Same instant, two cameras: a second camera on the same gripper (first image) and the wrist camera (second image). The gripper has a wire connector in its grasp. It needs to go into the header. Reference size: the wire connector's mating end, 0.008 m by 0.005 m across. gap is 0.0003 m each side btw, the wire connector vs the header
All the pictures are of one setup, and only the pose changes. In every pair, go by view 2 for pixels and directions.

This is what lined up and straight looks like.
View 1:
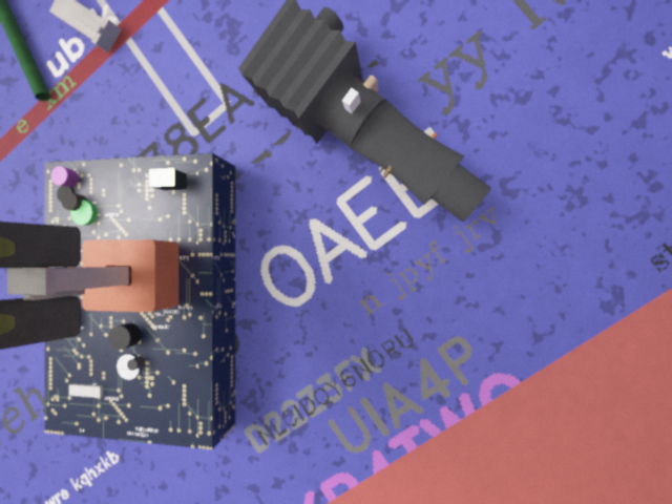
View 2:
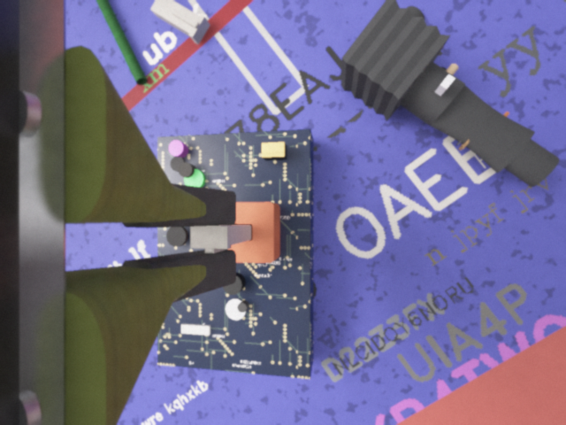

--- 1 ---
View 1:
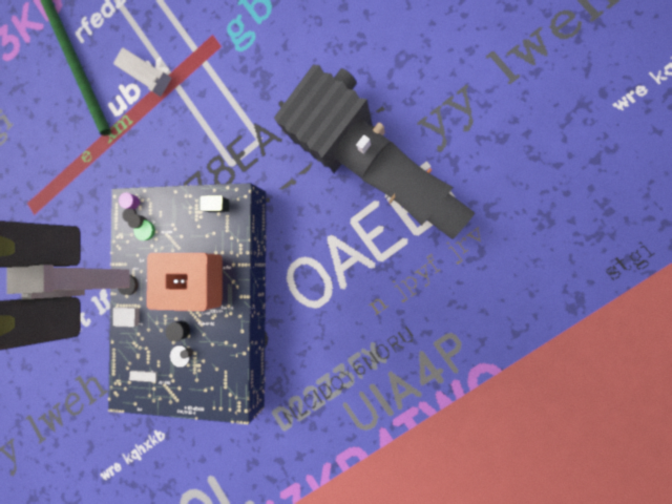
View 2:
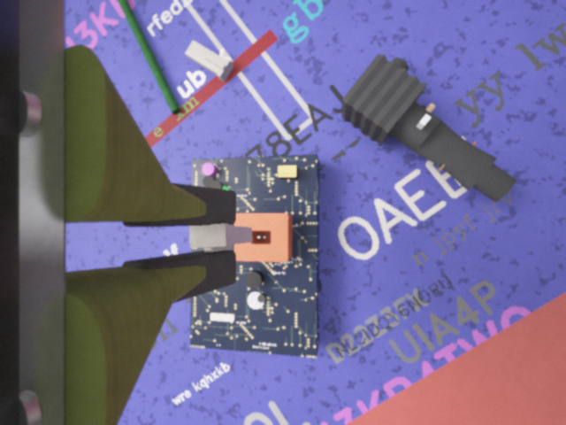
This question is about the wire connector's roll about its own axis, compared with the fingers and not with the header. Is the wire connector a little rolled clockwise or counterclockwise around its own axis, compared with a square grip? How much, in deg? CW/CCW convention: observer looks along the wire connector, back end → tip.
Counterclockwise, 4 degrees

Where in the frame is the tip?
(240, 235)

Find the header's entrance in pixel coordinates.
(260, 237)

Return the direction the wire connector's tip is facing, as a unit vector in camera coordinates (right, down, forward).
[0.21, 0.05, 0.98]

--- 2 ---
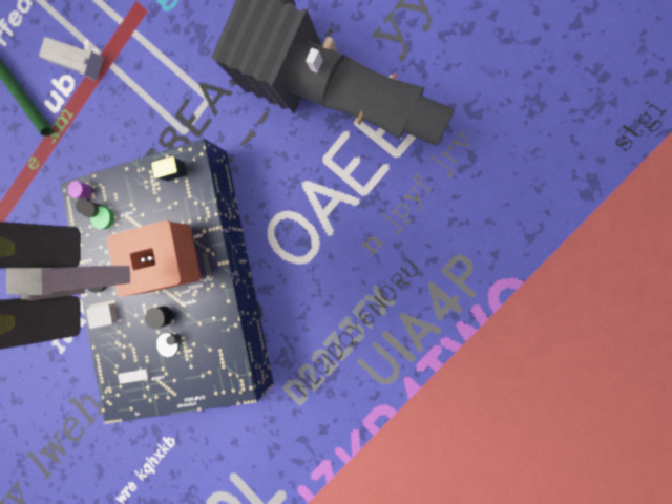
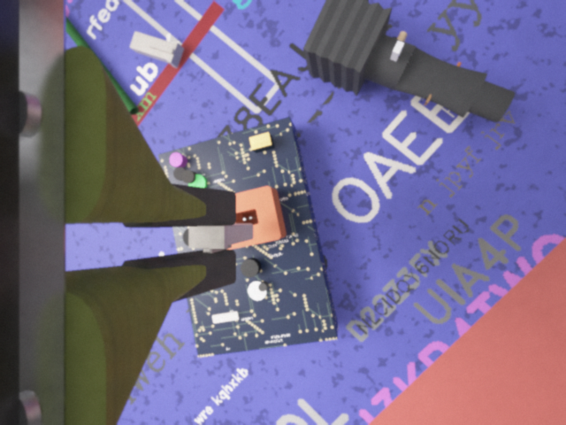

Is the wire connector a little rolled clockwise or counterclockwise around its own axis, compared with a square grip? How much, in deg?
0 degrees

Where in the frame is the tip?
(241, 231)

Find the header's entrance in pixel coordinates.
(246, 218)

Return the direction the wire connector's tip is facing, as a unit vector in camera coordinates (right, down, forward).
[0.23, -0.02, 0.97]
